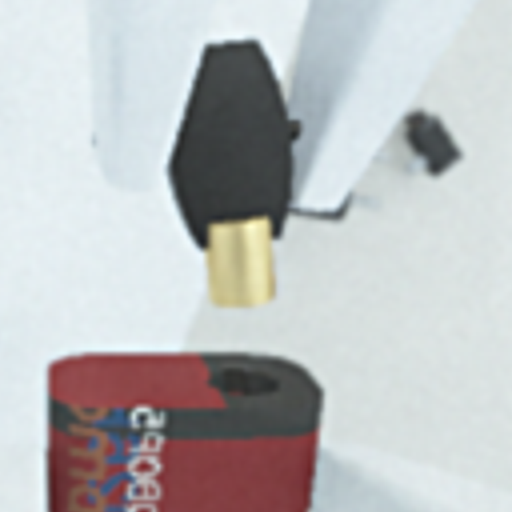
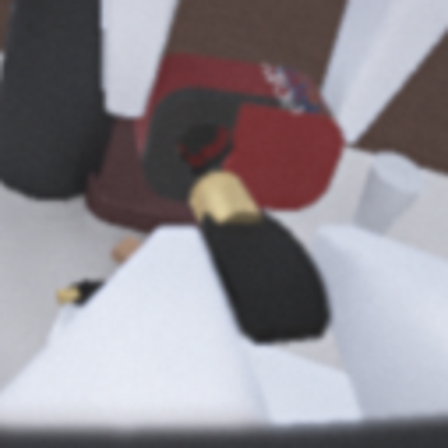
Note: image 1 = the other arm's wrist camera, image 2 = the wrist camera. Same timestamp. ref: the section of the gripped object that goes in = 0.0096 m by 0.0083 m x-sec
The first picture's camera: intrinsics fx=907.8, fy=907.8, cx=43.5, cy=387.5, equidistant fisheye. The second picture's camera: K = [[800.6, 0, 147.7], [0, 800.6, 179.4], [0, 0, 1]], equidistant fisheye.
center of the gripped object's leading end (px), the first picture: (242, 298)
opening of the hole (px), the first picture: (243, 380)
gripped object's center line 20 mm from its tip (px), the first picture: (224, 132)
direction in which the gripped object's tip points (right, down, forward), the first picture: [0.16, 0.92, 0.35]
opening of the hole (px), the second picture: (206, 148)
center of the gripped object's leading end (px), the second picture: (215, 193)
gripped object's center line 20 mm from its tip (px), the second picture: (264, 279)
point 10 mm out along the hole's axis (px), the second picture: (217, 183)
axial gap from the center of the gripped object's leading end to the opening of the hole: 10 mm
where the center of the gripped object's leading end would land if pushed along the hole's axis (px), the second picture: (204, 159)
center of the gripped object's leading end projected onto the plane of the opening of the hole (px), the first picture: (237, 374)

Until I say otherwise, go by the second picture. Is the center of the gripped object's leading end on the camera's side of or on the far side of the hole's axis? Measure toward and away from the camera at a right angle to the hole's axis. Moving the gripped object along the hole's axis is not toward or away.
far side

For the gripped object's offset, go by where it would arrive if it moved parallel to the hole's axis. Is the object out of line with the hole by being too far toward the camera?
No

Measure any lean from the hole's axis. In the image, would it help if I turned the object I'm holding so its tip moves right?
Yes

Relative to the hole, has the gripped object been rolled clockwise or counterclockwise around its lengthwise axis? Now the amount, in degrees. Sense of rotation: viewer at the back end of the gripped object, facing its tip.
1.9 deg counterclockwise

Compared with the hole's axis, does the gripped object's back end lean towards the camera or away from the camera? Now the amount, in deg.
3.9 deg away

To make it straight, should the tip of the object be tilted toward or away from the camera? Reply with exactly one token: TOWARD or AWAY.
AWAY
